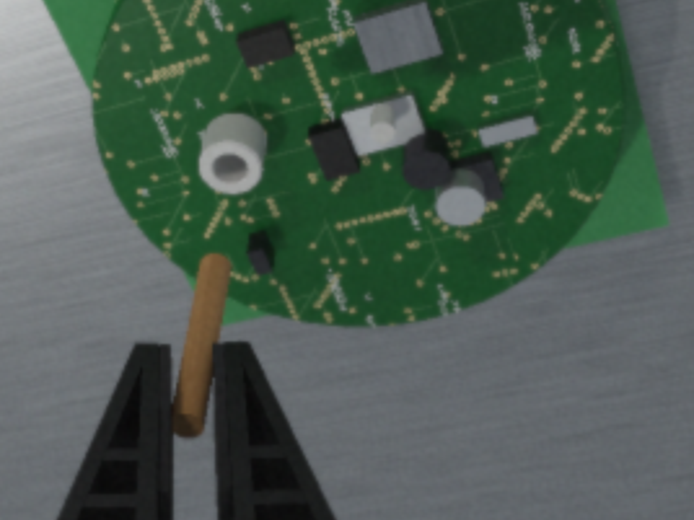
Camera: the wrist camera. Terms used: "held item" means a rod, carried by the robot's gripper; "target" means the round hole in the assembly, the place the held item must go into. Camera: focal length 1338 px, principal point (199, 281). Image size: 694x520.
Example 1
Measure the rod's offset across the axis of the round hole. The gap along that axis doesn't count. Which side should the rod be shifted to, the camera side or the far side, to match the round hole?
The far side, 3.7 mm.
